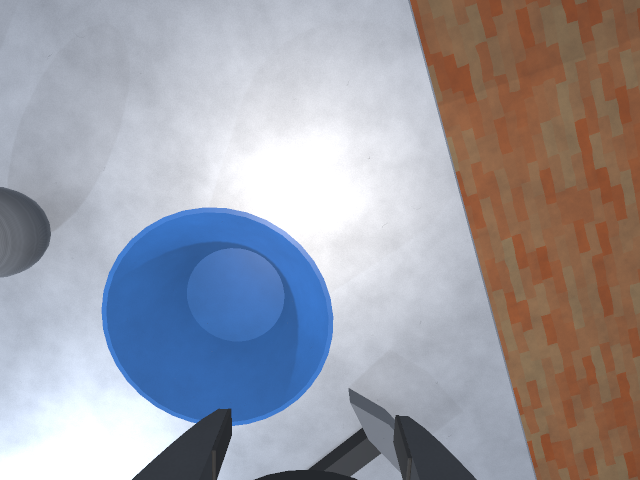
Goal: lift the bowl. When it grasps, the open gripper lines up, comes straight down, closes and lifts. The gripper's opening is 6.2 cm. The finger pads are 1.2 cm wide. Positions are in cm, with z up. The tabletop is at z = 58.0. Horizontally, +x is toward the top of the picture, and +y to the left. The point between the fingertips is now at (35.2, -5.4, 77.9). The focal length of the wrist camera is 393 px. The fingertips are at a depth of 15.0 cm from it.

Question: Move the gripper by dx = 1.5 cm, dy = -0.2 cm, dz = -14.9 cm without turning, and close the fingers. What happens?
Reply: It swings in the fingers, since they grip too far from its center of mass.

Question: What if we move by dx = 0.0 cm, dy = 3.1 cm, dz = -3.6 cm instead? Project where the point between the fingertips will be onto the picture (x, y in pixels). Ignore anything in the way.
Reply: (250, 375)

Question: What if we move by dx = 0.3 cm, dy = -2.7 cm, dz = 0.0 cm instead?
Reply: (383, 418)

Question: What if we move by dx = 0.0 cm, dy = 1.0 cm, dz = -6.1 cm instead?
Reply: (297, 350)
